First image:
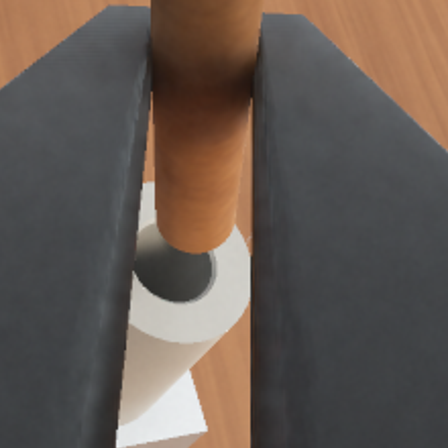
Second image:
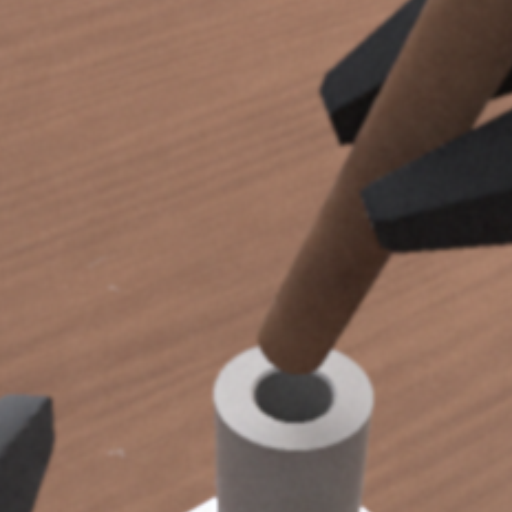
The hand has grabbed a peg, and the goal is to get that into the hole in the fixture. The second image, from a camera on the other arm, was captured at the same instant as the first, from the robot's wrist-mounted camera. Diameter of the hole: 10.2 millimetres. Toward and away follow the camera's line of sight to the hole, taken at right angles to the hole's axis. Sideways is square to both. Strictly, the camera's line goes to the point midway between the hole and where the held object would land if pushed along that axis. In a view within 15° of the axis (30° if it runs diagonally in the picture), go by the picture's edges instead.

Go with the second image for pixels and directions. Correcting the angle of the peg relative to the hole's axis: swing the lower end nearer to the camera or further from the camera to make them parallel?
Nearer

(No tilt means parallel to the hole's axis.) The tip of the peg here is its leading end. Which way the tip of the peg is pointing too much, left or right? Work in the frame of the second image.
It points too much to the left.

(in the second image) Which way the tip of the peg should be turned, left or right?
It should be turned to the right.

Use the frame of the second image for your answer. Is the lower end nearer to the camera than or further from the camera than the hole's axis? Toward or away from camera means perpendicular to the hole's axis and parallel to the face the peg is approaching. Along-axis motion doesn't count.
Nearer

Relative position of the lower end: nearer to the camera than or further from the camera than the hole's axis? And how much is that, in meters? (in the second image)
Nearer, 0.0012 m

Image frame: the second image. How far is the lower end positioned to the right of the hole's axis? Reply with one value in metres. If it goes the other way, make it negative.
-0.0004

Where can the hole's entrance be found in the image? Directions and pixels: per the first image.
[173, 259]

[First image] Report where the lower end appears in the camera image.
[195, 214]

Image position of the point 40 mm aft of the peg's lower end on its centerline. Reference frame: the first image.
[204, 43]

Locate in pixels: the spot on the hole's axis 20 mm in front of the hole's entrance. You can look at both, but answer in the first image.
[242, 176]

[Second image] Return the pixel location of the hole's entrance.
[293, 393]

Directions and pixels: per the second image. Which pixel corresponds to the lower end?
[292, 343]

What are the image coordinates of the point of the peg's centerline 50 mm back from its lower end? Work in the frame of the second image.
[473, 26]

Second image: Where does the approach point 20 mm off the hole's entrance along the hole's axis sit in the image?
[299, 264]

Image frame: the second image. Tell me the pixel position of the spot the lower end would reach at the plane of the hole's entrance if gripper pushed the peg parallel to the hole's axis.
[290, 399]

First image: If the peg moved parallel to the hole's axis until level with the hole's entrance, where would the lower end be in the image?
[165, 251]
